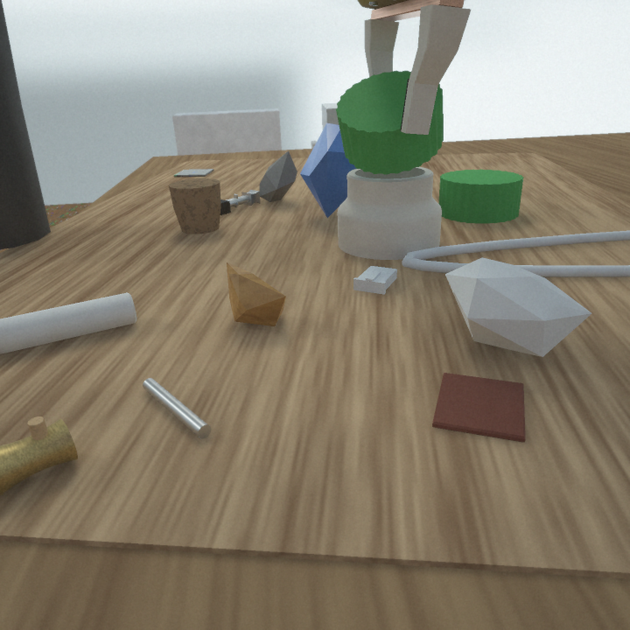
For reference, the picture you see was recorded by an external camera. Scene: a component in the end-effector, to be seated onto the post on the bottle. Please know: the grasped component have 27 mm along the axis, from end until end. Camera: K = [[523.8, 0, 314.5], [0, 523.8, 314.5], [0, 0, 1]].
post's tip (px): (389, 172)
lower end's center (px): (392, 142)
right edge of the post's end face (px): (431, 171)
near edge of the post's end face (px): (389, 180)
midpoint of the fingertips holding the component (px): (393, 125)
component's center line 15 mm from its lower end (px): (390, 119)
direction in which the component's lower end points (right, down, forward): [0.21, 0.59, 0.78]
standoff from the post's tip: 0.0175 m
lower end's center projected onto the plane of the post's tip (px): (392, 172)
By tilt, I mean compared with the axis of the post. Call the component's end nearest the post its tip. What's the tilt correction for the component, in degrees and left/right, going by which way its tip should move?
6° left
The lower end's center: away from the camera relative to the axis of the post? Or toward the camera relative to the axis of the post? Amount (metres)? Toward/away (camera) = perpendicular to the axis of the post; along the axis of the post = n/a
Hard to tell from this view: probably between 0.0100 m toward and 0.0040 m away. I'd look again from closer, or from another side.
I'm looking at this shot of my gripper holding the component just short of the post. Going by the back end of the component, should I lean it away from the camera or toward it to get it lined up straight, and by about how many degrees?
Away from the camera, 29°
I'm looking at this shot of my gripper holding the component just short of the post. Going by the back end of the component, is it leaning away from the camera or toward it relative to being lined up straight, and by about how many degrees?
Toward the camera, 29°
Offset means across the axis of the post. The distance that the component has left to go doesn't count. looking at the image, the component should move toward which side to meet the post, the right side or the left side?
the left side
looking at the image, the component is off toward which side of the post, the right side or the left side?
the right side
